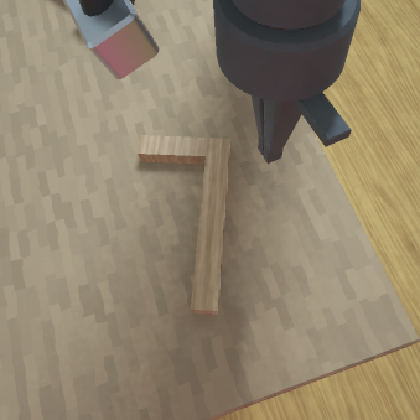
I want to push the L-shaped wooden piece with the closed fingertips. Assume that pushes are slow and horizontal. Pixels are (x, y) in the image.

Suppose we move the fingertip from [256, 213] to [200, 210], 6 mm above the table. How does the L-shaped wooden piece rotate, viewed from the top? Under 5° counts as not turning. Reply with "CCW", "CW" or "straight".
CW
